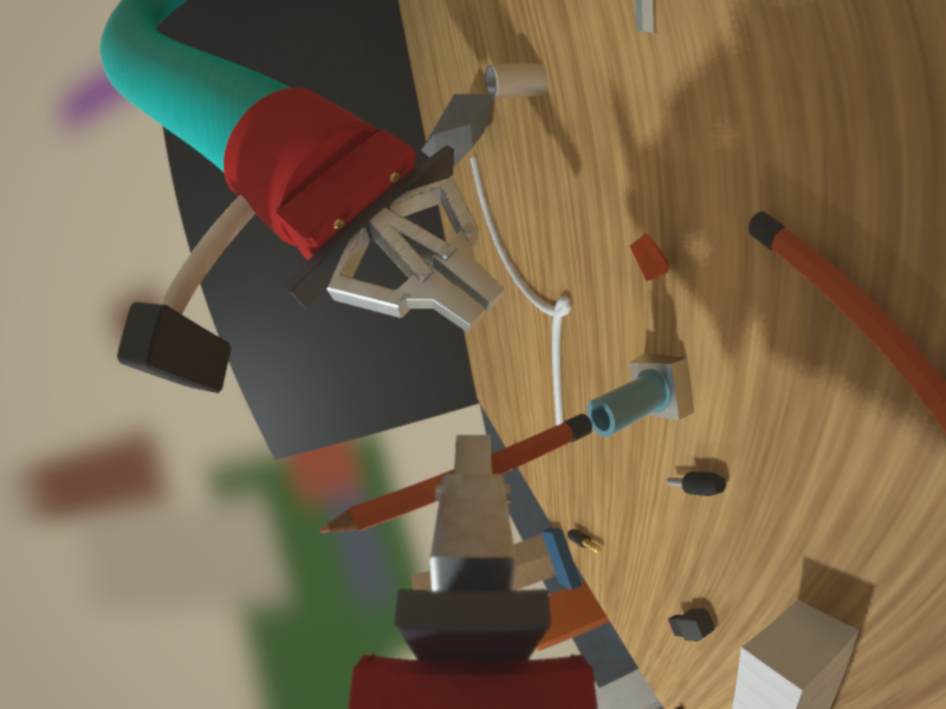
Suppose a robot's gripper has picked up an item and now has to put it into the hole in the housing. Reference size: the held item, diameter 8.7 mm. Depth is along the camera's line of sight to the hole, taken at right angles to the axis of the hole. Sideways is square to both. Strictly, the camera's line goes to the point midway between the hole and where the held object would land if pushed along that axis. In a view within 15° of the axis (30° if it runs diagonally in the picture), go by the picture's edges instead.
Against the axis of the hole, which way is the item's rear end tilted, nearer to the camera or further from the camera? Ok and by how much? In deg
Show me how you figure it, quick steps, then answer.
If it were straight, the item would be seen about 55° from end-on
It's seen about 55° from end-on
Its rear end leans 55 - 55 = 0°
Answer: 0°
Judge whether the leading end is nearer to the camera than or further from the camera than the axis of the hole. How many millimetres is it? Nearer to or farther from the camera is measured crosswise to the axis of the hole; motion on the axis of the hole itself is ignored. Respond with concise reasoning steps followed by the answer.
Leading end at (586, 423), hole at (600, 418)
Gap along the axis ≈ 6.6 mm
Pushed straight in, it lands at (599, 416)
Its miss has a component of 0.4 px further from the camera
Scale that way ≈ 1.53 px/mm
Offset = 0.4 / 1.53 = 0.3 mm
Answer: further, 0.3 mm
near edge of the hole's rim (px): (608, 414)
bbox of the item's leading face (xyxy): [581, 414, 592, 431]
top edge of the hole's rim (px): (594, 405)
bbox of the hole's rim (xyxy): [591, 405, 610, 431]
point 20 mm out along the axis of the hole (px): (560, 437)
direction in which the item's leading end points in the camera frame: [0.88, -0.27, 0.39]
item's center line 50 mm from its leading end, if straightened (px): (470, 475)
